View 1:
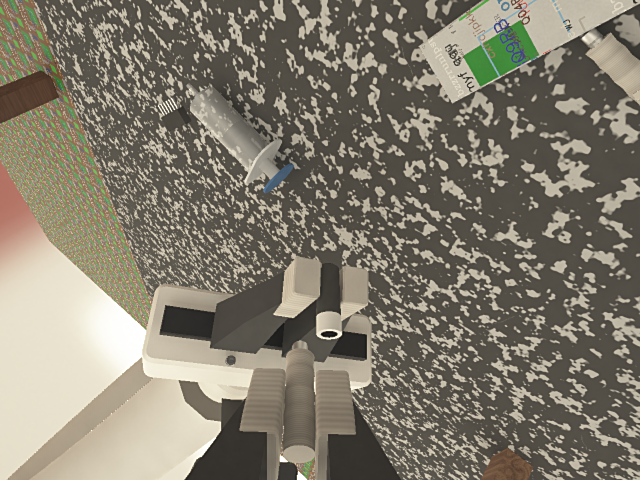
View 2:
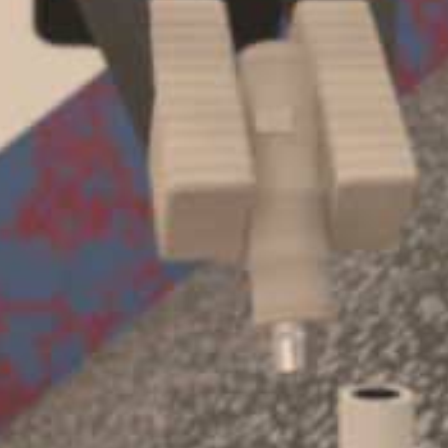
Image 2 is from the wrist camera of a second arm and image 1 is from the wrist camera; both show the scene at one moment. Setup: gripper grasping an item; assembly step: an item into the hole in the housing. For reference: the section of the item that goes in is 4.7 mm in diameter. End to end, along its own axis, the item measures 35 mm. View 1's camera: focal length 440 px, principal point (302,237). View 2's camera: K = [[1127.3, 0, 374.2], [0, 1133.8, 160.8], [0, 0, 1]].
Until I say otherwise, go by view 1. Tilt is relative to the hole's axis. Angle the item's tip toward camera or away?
toward

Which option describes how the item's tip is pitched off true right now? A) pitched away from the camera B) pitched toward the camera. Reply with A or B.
A

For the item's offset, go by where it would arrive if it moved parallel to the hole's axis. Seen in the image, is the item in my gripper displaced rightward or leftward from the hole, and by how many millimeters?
Leftward, 9 mm

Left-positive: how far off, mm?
9 mm

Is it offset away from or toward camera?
Away
